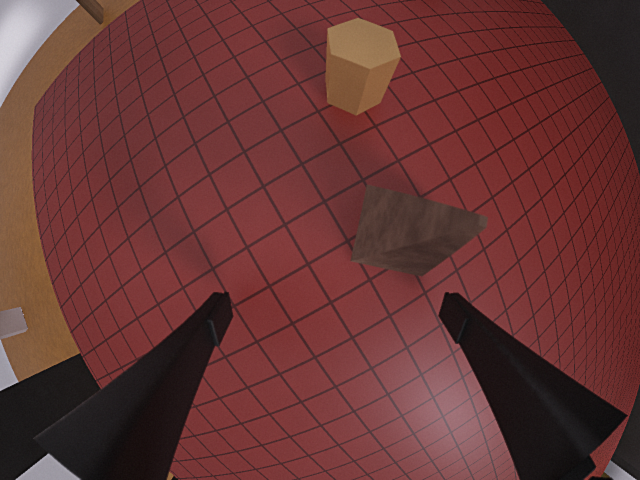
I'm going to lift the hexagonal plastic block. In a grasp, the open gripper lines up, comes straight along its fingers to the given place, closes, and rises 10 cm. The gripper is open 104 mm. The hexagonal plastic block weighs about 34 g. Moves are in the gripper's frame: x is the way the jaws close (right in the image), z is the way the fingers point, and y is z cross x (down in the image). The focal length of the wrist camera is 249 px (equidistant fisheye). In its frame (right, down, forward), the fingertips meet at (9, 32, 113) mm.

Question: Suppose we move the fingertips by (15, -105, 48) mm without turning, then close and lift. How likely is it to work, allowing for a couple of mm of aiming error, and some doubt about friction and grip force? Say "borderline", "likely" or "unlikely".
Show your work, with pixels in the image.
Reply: Open fingertips: (272, 91) and (446, 103)
Their height above the table: 7 mm
Way in: clear.
The fingers overlap it by 38 mm from their tips.
Width at the pads: 31 mm
Once gripped, the pads press on it head-on.
Weight: about 34 g
Center of mass: (357, 68)
The pads can hold that.
Answer: likely
